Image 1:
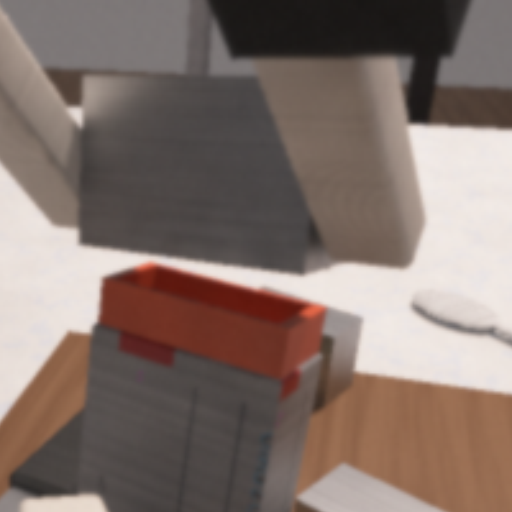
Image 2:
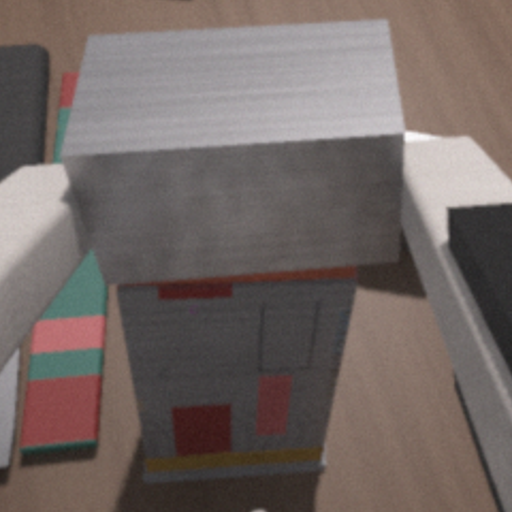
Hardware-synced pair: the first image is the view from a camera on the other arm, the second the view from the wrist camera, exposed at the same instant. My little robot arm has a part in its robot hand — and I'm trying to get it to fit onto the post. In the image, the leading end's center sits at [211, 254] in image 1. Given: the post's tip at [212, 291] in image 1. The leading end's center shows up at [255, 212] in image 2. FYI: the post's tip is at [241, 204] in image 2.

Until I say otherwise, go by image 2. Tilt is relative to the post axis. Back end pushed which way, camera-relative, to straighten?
Toward the camera.

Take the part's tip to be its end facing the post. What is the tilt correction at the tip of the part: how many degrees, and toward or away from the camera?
4° away from the camera

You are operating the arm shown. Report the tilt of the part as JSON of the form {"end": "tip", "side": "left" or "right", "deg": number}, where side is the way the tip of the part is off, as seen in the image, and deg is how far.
{"end": "tip", "side": "right", "deg": 6}

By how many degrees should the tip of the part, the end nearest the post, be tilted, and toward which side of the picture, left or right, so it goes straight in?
6° to the left

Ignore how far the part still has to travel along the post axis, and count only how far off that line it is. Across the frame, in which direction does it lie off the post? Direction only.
right

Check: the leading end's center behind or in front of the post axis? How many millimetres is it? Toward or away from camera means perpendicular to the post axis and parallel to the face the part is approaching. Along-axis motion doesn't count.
7.2 mm in front

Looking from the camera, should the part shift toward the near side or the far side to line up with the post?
Far side

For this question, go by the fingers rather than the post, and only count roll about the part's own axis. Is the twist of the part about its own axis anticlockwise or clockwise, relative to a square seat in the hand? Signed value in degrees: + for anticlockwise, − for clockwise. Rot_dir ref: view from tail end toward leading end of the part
0
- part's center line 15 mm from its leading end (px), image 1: [218, 167]
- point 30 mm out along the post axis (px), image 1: [235, 128]
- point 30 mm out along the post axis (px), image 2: [243, 89]
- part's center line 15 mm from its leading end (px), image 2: [247, 150]
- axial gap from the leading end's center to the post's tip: 9.0 mm
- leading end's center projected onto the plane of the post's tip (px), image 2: [254, 242]
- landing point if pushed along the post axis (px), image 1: [204, 302]

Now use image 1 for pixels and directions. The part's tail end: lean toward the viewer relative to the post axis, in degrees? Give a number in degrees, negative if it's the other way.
-6

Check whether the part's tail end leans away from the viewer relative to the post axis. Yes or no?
yes
